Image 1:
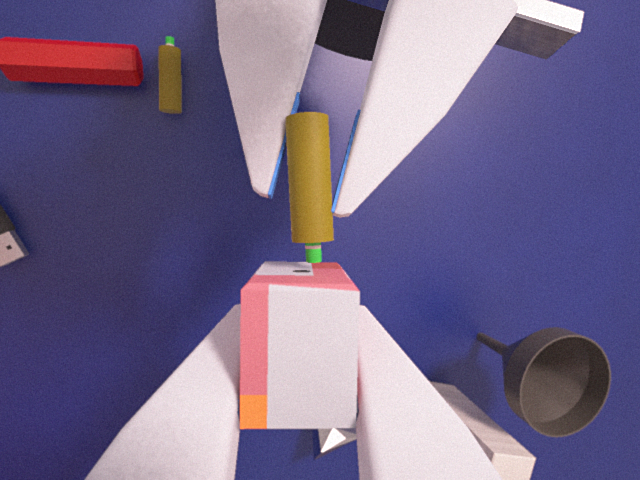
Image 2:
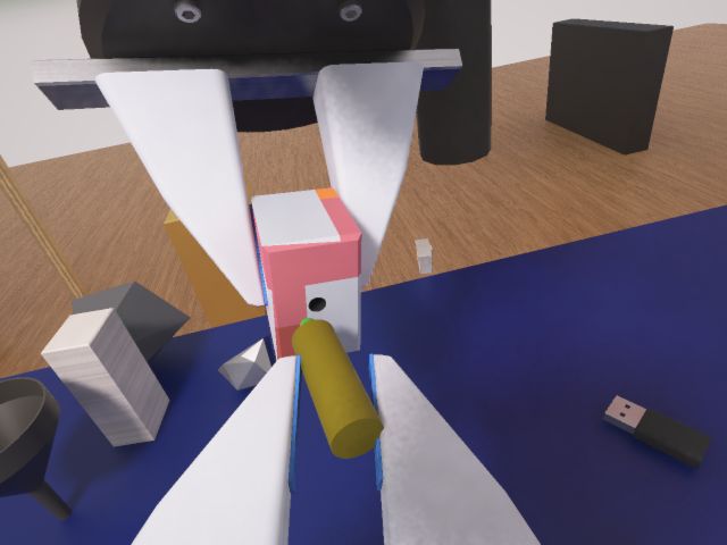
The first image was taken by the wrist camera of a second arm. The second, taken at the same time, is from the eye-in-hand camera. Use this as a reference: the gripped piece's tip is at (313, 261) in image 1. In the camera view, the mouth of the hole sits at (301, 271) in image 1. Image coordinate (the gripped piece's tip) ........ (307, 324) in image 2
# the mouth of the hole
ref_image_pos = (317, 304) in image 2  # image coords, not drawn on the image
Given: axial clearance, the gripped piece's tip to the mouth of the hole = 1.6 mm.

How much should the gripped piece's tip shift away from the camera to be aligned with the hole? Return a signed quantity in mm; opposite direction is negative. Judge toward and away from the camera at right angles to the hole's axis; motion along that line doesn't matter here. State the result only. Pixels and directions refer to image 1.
-4
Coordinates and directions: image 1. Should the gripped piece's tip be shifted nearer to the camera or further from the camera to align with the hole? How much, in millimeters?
4 mm nearer
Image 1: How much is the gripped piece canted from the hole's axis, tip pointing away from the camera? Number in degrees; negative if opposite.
+1
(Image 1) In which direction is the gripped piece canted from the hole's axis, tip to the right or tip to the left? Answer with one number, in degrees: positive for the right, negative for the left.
+4
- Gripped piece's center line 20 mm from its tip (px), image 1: (309, 171)
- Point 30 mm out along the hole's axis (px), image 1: (304, 128)
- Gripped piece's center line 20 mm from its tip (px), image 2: (336, 388)
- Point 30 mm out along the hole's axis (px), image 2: (355, 411)
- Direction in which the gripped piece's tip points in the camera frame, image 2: [-0.36, -0.50, 0.79]
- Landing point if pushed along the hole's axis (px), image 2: (306, 319)
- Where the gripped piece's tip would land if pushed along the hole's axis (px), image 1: (313, 269)
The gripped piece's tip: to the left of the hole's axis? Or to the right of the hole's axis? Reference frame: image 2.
Left
